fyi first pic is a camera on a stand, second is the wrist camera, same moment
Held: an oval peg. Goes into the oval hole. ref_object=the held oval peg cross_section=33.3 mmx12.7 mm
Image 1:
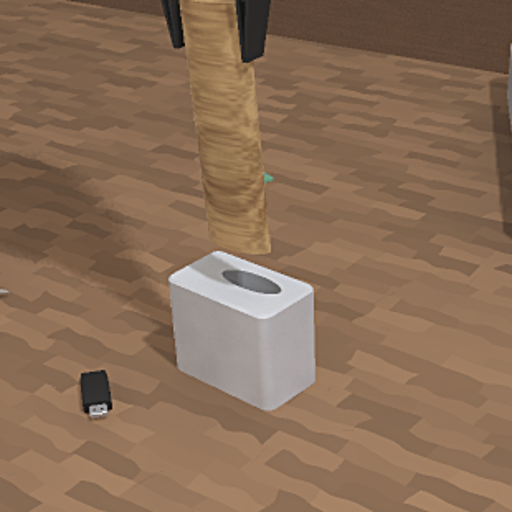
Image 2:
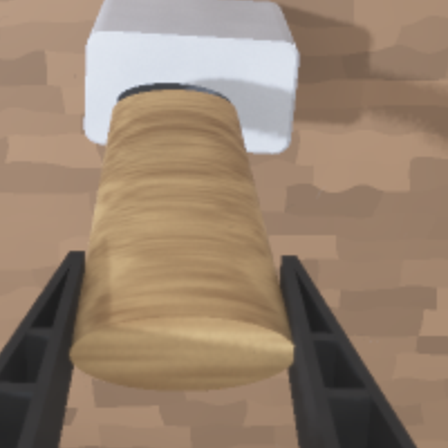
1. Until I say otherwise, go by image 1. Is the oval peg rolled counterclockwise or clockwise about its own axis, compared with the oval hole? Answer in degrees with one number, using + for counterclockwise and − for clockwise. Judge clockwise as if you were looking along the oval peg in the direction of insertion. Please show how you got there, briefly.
Across its tip, its midline runs from (211, 235) to (268, 252)
Matched to the oval hole, that would run from (212, 234) to (267, 252)
So it's rolled about 2° counterclockwise
Answer: +2

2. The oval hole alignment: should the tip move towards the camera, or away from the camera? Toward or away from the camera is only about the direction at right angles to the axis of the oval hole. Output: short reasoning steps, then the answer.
Image 1: tip at (239, 243), oval hole at (251, 281)
Image 2: tip at (174, 112), oval hole at (174, 104)
Let g be the gap along the axis, d the offset away from image 1's camera, and s the offset to the right in image 1
s ≈ -4.1 mm
In image 1 it looks 16.6 mm out along the axis: 0.88 g + 0.48 d = 16.6
In image 2 it looks 0.1 mm across the axis (right is positive): 0.69 d - 0.72 s = 0.1
Solving: g = 21.1 mm, d = -4.1 mm
Answer: Away

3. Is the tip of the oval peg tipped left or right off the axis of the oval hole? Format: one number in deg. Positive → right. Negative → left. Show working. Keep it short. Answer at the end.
Tip at (239, 243)
50 mm back along its center line: (227, 133)
If it were straight, that would be at (232, 133)
The difference has a component of 5.2 px left
At about 2.46 px/mm, that's 5.2 / 2.46 = 2.1 mm
Its tail end leans asin(2.1 / 50) = 2° that way, so its tip points right
Answer: +2
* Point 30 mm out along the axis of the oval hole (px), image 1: (247, 220)
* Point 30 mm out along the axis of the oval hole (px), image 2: (172, 145)
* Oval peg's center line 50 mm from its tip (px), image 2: (177, 193)
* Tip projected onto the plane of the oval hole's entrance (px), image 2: (176, 85)
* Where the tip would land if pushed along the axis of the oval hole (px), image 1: (242, 286)

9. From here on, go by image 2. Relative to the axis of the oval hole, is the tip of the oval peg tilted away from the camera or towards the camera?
Away

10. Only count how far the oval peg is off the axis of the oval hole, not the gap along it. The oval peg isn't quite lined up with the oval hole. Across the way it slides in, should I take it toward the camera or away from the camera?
away

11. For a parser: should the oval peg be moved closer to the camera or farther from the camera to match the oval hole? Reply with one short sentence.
It should be moved farther from the camera.
